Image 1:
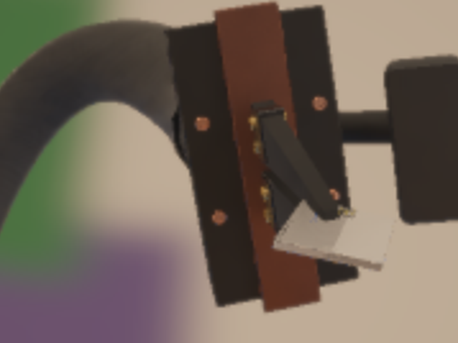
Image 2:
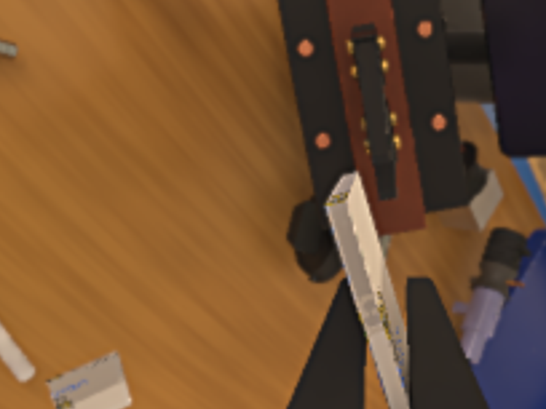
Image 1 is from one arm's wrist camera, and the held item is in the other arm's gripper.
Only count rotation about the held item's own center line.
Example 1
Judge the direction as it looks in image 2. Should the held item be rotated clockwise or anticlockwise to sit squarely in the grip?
Clockwise
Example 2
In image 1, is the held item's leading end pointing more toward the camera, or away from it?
Toward
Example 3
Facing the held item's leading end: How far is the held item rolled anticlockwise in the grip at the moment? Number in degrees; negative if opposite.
-16
